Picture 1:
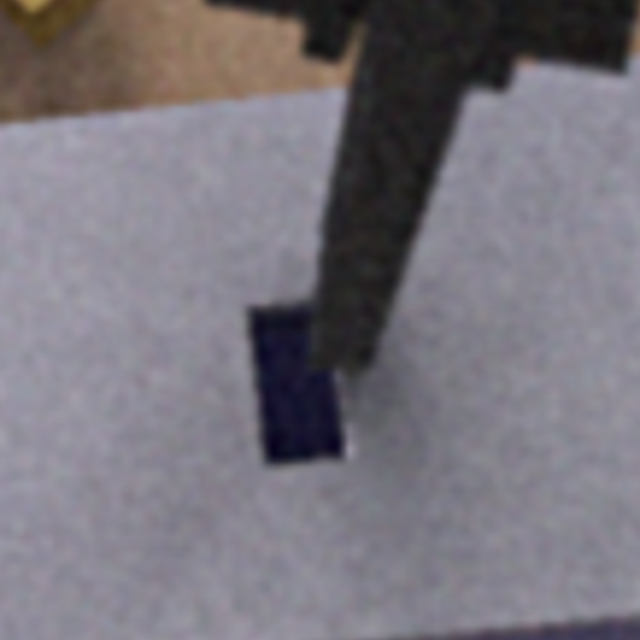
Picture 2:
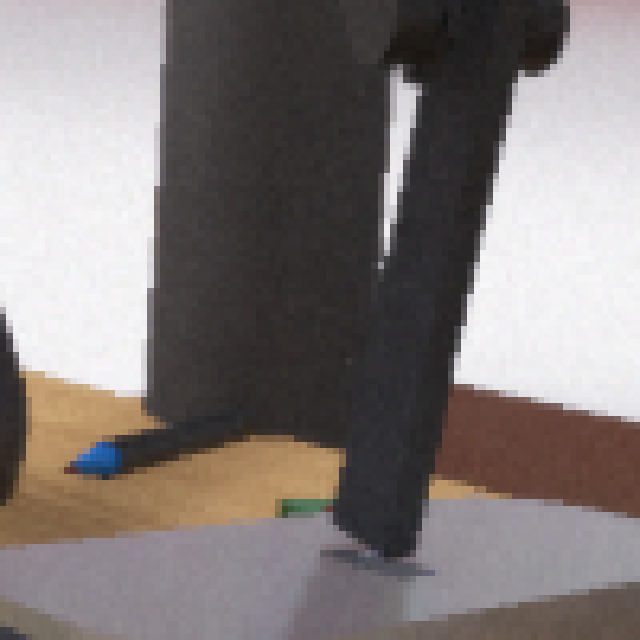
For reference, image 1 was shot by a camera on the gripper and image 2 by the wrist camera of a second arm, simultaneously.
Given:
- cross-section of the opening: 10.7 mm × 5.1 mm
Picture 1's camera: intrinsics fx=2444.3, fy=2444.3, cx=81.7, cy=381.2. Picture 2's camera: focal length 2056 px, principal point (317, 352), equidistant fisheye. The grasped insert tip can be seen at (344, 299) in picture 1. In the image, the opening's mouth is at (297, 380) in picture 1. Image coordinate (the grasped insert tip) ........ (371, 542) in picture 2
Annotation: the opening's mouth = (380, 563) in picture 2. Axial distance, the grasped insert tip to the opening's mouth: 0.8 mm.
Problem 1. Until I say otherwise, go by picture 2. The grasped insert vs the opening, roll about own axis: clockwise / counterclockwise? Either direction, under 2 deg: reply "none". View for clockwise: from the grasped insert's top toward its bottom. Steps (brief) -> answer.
Across its bottom, its midline runs from (359, 541) to (382, 542)
Matched to the opening, that would run from (361, 542) to (381, 541)
So it's rolled about 11° clockwise
Final answer: Clockwise
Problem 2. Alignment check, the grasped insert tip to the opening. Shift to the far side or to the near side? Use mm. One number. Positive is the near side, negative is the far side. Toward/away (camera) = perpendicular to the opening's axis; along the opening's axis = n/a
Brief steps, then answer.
Picture 2: bottom at (371, 542), opening at (380, 563)
Picture 1: bottom at (344, 299), opening at (297, 380)
Let g be the gap along the axis, d the offset away from picture 2's camera, and s the offset to the right in picture 2
s ≈ -1.0 mm
In picture 2 it looks 2.0 mm out along the axis: 0.98 g + 0.22 d = 2.0
In picture 1 it looks 3.0 mm across the axis (right is positive): 0.65 d + 0.76 s = 3.0
Solving: g = 0.7 mm, d = 5.8 mm
Final answer: 5.8
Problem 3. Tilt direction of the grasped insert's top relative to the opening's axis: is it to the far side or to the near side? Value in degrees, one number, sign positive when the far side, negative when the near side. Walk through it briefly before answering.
If it were straight, the grasped insert would be seen about 78° from end-on
It's seen about 74° from end-on
Its top leans 78 - 74 = 4° to the near side, so its bottom points to the far side
Final answer: -4
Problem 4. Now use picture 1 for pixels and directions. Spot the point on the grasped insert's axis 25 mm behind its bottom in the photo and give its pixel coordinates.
(375, 183)
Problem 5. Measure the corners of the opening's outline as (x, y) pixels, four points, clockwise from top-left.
(247, 305), (328, 296), (348, 457), (265, 466)
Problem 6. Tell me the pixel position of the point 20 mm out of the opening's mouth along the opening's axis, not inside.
(295, 256)
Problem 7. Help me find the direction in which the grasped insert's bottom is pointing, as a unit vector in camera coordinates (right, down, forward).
[0.04, 0.21, 0.98]
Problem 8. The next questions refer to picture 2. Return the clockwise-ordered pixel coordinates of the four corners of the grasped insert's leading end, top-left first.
(336, 527), (359, 527), (407, 556), (383, 556)
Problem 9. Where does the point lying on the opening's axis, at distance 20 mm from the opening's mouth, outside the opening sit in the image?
(397, 350)
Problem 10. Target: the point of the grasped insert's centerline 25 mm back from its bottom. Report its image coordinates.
(424, 288)
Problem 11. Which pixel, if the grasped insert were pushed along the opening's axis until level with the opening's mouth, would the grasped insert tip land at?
(370, 549)
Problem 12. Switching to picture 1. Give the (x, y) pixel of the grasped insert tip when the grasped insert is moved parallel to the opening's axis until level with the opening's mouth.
(344, 304)
